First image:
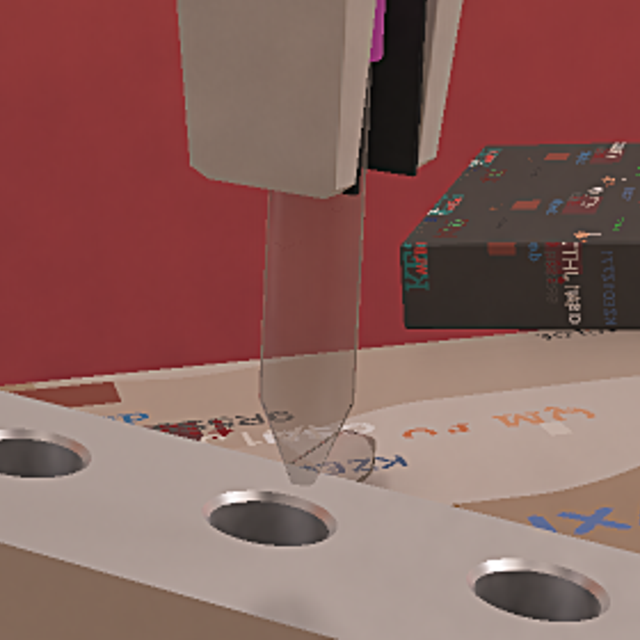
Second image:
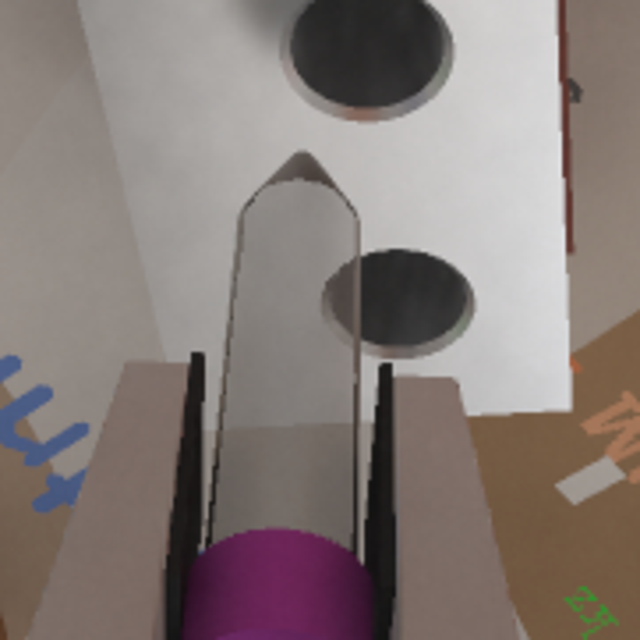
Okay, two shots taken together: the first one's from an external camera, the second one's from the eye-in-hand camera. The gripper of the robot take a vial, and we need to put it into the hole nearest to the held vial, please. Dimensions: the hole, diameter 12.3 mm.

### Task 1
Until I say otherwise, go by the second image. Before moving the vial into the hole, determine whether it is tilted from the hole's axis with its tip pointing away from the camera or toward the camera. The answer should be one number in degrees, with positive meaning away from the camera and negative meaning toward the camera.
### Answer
4
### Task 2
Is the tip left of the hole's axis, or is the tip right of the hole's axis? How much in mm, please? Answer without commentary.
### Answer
left, 4.8 mm
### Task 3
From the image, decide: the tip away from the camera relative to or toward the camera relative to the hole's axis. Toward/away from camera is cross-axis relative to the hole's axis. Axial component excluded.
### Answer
away
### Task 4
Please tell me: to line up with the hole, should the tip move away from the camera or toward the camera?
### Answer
toward
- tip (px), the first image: (302,481)
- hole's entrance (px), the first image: (269,517)
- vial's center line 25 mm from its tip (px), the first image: (314,233)
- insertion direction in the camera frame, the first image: [-0.09, 0.98, 0.17]
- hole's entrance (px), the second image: (366,54)
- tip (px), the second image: (302,163)
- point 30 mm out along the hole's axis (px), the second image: (364,326)
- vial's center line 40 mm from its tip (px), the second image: (281,559)
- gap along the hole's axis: 7.0 mm
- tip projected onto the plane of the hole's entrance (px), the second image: (305,107)
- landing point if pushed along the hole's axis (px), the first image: (295,548)
